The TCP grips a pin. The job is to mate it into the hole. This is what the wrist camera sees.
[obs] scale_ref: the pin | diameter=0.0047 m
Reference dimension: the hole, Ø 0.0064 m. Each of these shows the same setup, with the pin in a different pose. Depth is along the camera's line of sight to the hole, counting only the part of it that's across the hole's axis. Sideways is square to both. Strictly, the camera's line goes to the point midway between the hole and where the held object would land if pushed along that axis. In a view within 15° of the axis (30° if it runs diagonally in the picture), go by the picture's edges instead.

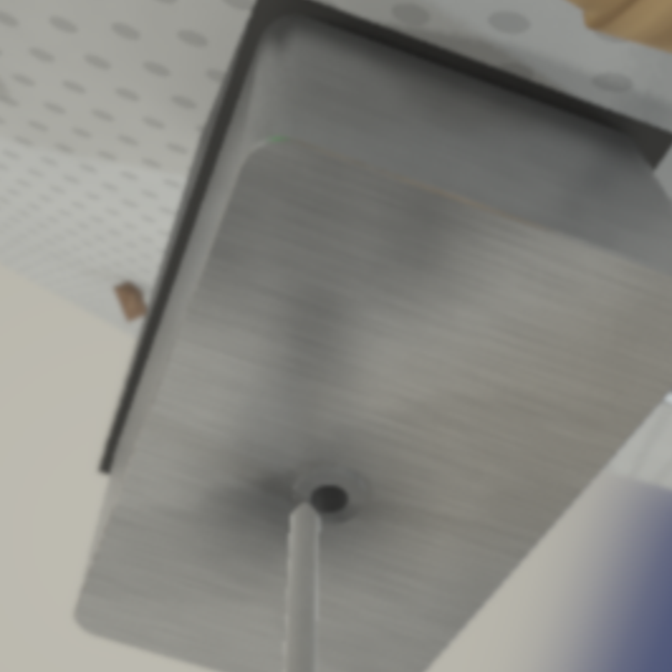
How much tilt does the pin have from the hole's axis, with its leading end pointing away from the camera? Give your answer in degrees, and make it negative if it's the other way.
0.0

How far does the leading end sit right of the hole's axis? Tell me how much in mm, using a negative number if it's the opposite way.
-3.9

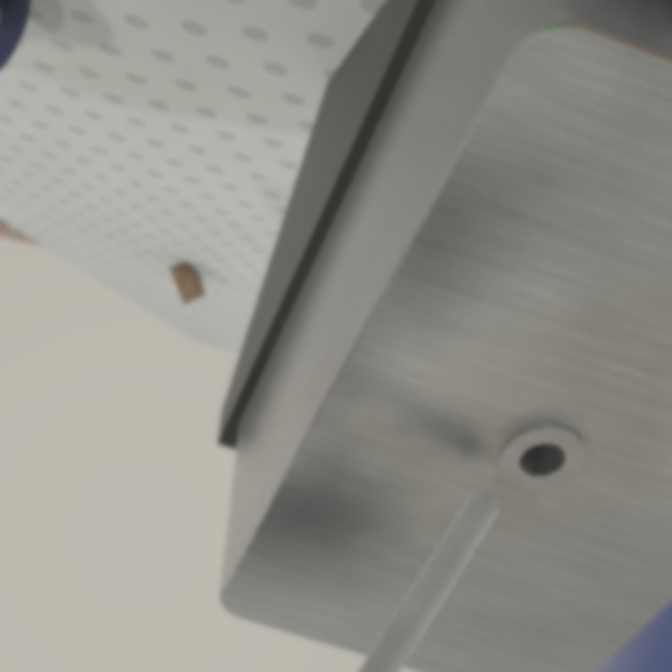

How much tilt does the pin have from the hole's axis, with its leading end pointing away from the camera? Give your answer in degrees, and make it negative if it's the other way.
-3.7

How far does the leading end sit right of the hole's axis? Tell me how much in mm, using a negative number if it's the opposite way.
-8.0

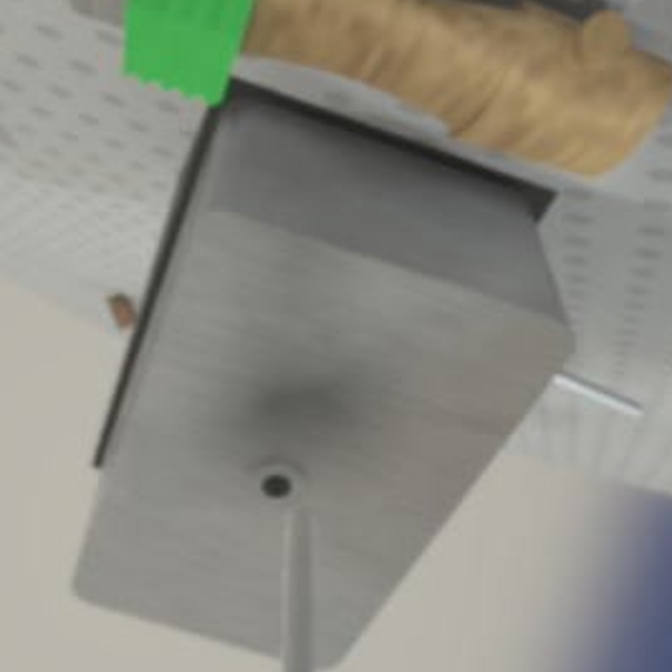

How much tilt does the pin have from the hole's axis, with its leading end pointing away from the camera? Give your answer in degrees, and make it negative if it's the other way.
0.0

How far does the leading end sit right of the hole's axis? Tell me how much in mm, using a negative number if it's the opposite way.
4.6

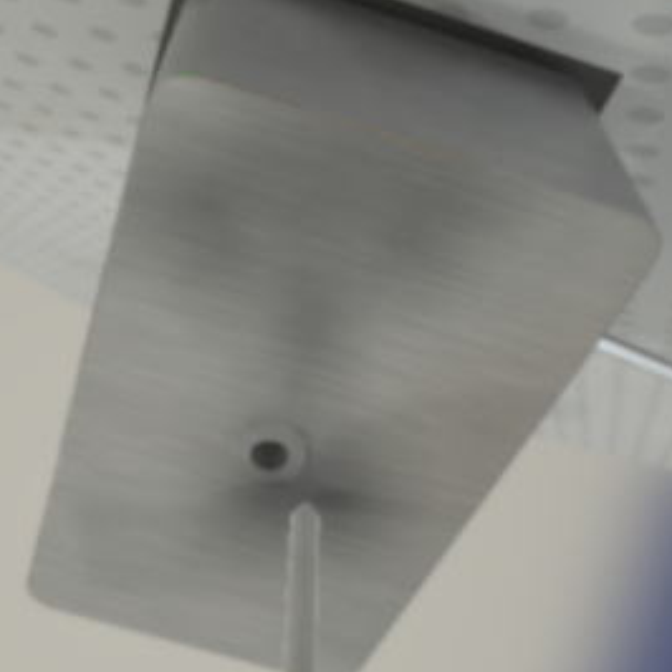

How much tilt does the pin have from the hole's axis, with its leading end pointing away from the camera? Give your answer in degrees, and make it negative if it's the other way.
0.0

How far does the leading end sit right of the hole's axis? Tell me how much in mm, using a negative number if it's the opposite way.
6.3

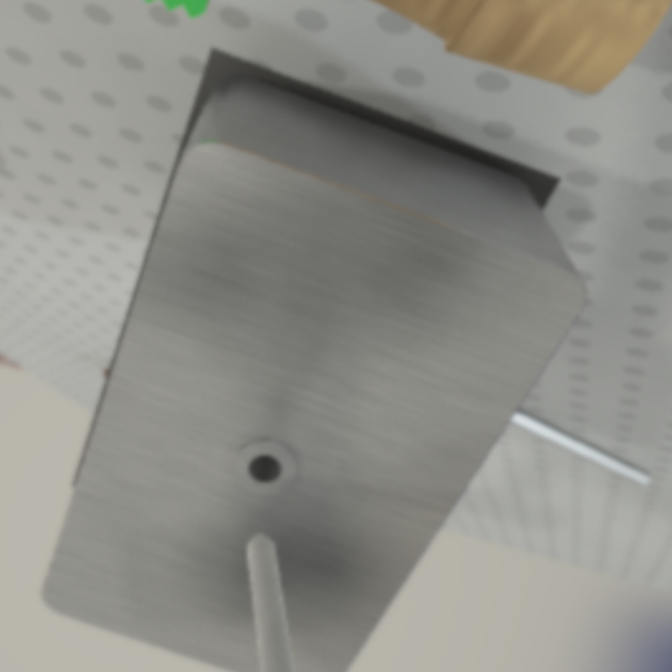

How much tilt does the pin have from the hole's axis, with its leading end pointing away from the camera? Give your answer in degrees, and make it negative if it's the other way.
0.9

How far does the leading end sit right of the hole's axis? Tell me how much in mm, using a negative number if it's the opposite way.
0.2
